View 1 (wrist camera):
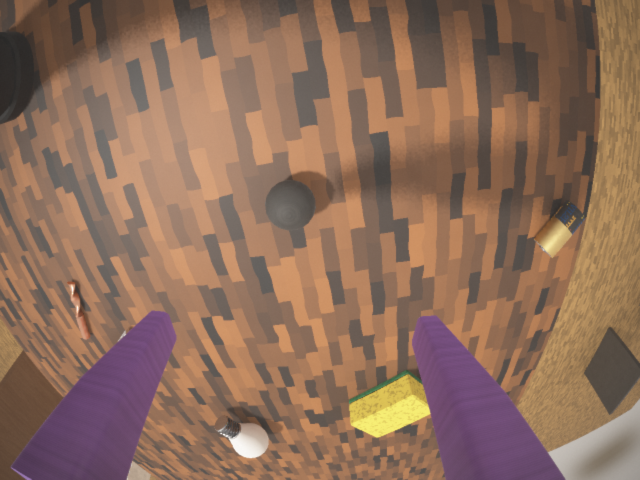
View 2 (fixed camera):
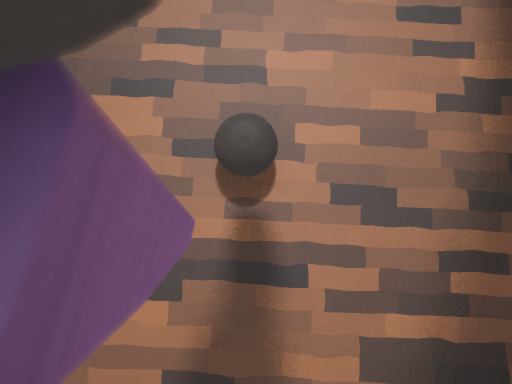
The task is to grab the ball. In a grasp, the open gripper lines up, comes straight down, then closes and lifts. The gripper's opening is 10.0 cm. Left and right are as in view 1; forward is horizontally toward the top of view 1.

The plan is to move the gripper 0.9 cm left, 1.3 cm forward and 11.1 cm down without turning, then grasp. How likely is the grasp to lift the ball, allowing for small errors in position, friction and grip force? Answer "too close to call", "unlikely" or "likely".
too close to call

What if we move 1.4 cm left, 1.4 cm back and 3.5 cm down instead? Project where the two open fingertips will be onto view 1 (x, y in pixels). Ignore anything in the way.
(178, 297) and (367, 302)

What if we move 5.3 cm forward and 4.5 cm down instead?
(184, 168) and (405, 168)

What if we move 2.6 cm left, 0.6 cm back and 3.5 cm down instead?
(156, 285) and (344, 290)

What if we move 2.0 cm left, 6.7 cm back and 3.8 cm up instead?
(158, 462) and (358, 479)

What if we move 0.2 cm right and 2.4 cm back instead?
(191, 363) and (409, 367)

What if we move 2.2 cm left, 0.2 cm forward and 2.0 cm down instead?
(146, 290) and (356, 297)

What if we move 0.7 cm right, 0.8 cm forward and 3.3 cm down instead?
(204, 267) and (414, 269)

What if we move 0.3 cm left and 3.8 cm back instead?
(189, 379) and (393, 385)
